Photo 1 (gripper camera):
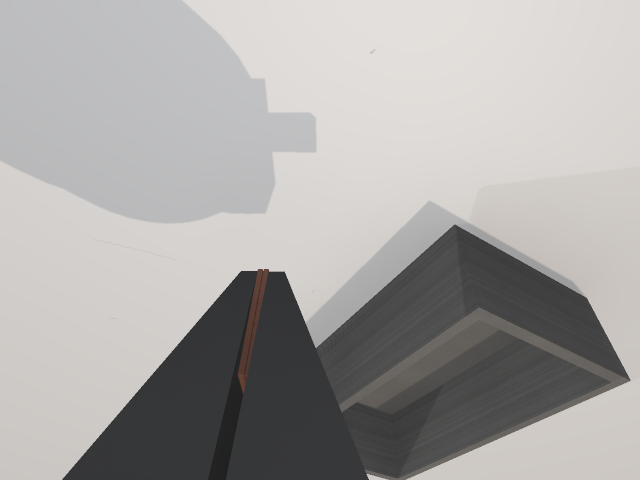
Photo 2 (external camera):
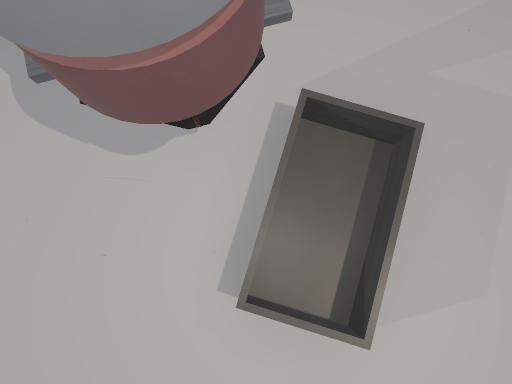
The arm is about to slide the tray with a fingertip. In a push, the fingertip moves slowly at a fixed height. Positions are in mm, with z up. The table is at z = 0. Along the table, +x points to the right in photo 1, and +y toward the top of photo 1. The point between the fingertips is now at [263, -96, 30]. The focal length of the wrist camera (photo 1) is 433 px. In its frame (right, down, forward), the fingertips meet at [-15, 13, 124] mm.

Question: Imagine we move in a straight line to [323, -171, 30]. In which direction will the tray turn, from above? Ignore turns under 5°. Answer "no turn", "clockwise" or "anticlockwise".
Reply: no turn
